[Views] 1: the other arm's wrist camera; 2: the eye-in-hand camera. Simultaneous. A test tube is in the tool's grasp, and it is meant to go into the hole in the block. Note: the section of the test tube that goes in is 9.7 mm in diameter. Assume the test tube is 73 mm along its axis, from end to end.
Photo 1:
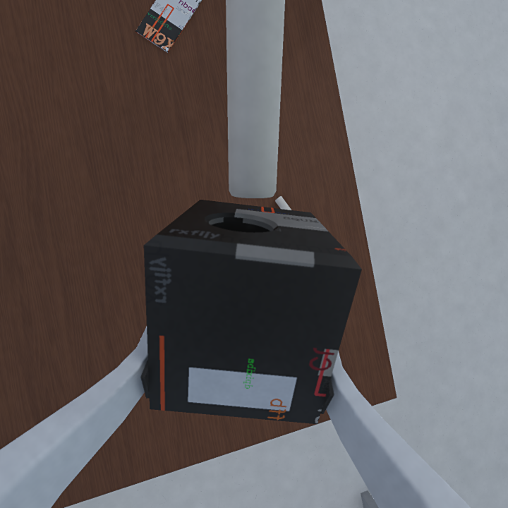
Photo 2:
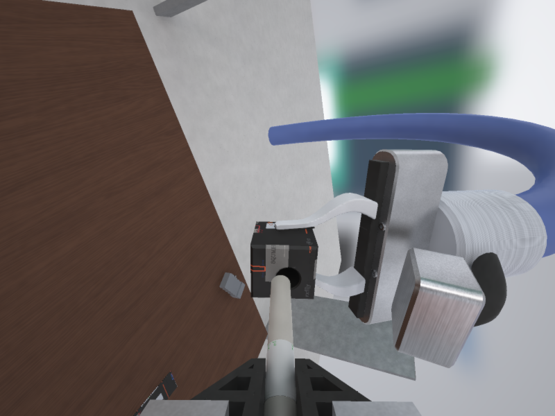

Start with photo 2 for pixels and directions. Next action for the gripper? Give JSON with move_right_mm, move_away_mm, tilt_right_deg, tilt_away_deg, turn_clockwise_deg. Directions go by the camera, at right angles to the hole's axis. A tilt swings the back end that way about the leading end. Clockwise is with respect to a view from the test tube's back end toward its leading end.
{"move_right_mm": 3.7, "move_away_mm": 1.8, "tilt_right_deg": 0, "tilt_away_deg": -6, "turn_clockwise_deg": 0}
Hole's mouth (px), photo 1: (241, 221)
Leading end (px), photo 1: (252, 195)
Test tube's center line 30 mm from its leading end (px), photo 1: (255, 13)
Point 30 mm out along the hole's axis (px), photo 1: (260, 39)
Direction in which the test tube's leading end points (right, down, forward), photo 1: [-0.02, 0.94, 0.35]
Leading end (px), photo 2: (280, 282)
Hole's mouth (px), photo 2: (287, 279)
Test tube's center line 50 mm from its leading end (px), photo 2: (280, 389)
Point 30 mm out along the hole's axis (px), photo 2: (289, 322)
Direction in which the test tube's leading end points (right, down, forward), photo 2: [0.01, -0.40, 0.92]
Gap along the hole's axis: 4.9 mm
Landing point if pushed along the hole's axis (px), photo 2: (280, 276)
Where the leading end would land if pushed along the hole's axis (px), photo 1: (249, 218)

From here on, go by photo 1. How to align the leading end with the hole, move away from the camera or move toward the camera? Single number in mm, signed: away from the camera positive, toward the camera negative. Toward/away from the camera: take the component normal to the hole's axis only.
-3.8

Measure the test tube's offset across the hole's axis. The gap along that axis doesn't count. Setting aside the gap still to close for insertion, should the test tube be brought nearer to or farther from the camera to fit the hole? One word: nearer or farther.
nearer
